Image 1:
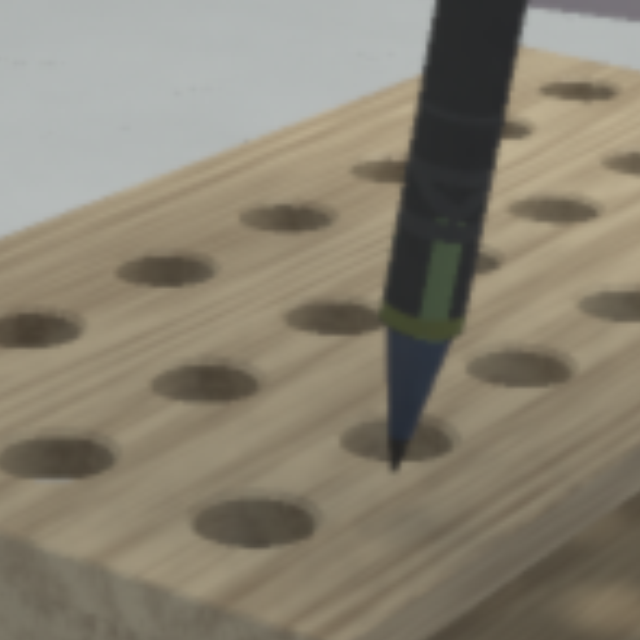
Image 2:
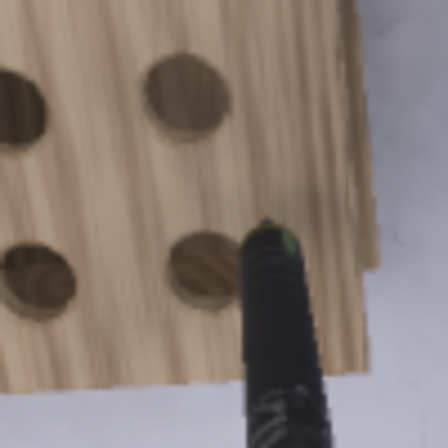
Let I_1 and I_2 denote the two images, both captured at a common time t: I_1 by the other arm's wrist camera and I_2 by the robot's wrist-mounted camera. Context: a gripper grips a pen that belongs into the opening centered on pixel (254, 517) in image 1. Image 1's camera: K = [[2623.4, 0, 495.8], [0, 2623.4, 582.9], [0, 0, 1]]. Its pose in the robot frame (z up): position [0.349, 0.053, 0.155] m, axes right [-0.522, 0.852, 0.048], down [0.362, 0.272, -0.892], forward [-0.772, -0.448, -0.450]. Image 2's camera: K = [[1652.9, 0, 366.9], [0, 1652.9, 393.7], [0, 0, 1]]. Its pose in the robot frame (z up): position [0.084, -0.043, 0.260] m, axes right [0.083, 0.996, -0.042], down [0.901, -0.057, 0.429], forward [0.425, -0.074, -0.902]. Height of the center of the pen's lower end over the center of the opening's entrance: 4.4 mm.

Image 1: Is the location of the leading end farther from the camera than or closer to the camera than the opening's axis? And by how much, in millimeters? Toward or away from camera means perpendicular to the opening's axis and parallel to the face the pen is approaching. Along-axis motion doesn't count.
1.7 mm farther
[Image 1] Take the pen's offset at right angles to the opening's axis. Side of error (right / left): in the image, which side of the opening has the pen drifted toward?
Right
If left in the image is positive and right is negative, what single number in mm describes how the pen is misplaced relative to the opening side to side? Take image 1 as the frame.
-13.1 mm
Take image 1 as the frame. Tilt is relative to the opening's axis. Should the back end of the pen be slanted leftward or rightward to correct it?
It should be slanted leftward.
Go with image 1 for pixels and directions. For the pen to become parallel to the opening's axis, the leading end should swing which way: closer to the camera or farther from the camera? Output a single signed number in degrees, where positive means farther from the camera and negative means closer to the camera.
-2
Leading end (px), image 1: (393, 471)
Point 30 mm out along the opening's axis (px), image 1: (257, 217)
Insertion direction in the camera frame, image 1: [-0.05, 0.89, 0.45]
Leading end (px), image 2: (266, 220)
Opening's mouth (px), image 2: (206, 274)
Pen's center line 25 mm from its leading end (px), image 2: (272, 277)
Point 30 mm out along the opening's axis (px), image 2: (174, 363)
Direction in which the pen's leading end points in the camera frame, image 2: [-0.08, -0.37, 0.92]
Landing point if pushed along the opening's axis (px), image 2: (270, 209)
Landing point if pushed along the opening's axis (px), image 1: (391, 512)
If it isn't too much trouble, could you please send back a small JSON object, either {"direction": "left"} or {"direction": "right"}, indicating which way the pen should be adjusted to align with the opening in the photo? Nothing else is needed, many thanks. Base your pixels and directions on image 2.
{"direction": "left"}
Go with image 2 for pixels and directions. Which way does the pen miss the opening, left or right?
right
